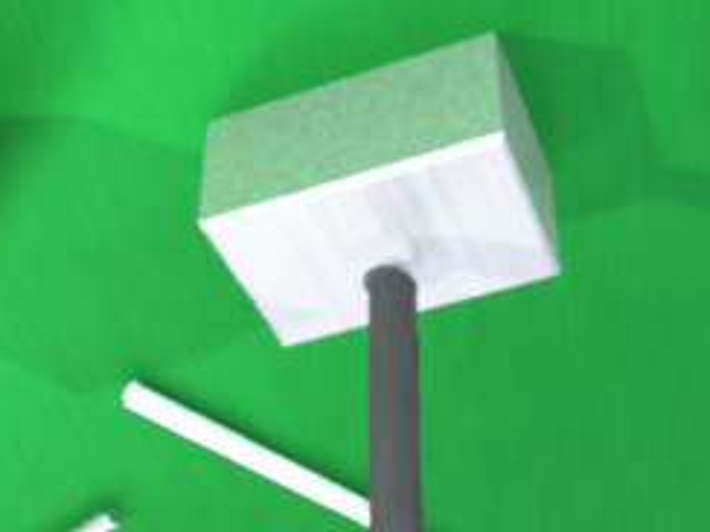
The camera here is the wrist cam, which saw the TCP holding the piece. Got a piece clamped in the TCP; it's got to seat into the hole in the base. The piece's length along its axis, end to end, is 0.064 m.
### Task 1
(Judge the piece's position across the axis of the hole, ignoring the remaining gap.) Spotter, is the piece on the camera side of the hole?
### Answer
Yes
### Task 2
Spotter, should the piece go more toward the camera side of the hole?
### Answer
No
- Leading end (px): [392, 287]
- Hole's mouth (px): [387, 282]
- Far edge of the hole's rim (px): [387, 299]
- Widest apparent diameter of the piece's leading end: 49 px
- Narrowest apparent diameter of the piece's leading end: 34 px
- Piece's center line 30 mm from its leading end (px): [394, 494]
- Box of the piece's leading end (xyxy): [367, 270, 417, 304]
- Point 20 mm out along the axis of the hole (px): [388, 411]
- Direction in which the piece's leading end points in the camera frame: [-0.01, -0.82, 0.57]
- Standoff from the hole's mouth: 3.4 mm
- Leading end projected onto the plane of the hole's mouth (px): [392, 267]
